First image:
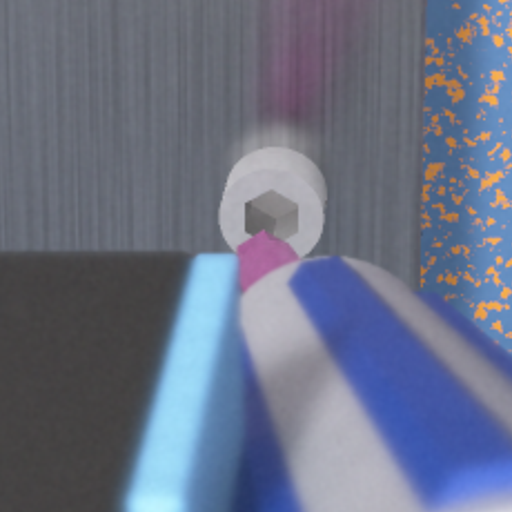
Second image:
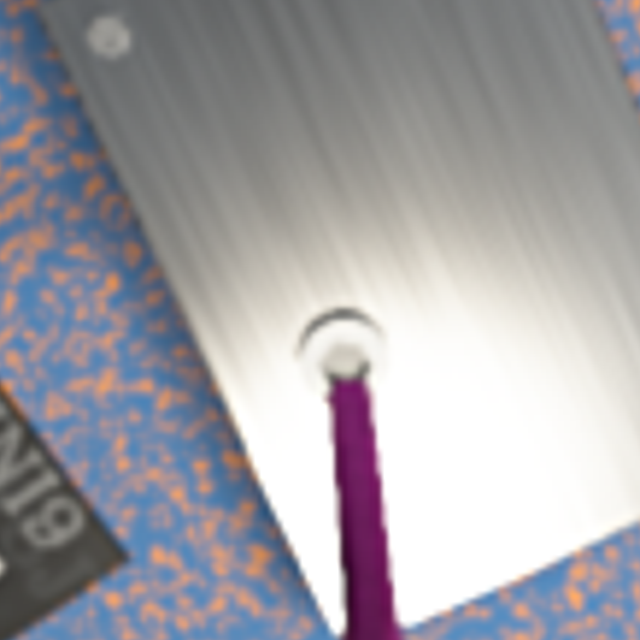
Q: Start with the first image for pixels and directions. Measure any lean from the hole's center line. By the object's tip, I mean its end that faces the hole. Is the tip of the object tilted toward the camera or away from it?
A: away

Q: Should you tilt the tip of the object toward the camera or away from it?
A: toward

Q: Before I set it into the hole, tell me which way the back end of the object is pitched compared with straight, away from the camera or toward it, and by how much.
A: Toward the camera by 20°

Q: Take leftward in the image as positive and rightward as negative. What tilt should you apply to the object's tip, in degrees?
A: -4°
